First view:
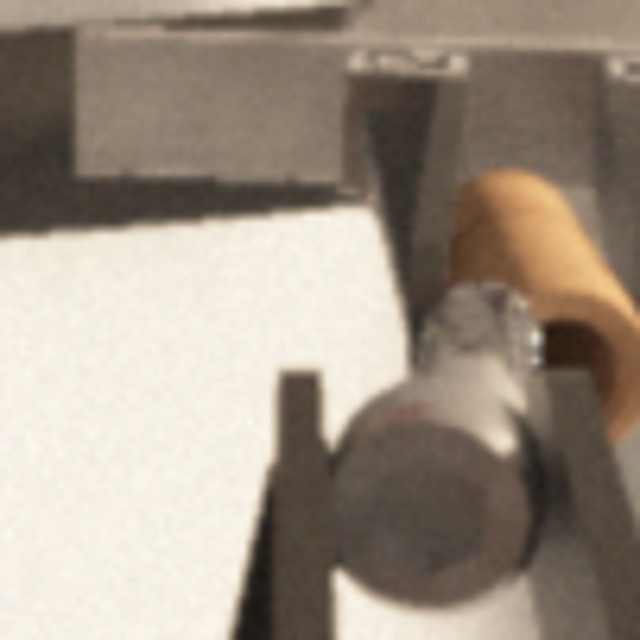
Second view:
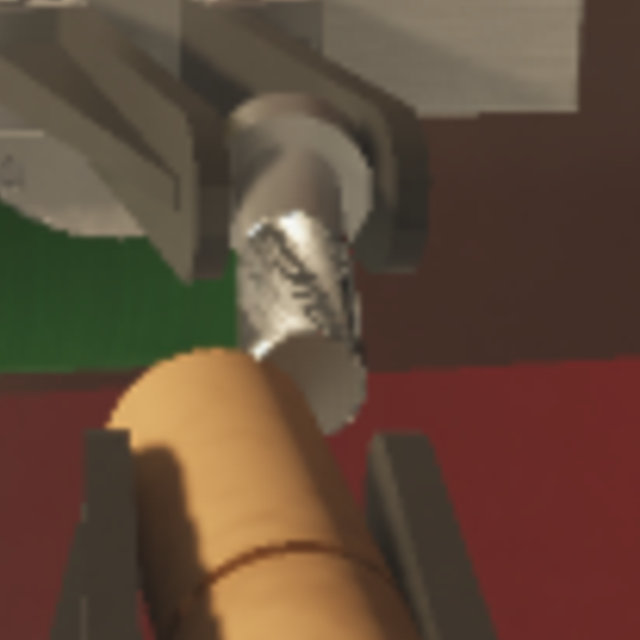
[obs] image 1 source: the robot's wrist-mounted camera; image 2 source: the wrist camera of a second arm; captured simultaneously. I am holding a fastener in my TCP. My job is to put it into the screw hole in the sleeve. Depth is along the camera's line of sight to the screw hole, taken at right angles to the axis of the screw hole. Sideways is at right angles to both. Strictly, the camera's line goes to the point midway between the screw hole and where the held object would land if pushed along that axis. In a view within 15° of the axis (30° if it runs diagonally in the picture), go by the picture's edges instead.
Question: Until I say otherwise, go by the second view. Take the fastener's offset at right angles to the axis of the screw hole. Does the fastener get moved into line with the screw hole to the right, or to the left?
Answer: left
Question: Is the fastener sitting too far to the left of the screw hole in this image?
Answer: No
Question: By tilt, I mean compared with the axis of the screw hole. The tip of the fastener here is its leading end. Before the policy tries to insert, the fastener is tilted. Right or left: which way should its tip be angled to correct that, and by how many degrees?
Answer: Right, 9.4 degrees
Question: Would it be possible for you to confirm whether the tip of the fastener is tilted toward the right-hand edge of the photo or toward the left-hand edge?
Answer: It is tilted toward the left-hand edge.
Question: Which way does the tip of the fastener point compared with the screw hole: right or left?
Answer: Left
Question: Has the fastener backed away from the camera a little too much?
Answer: No
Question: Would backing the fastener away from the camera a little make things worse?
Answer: No
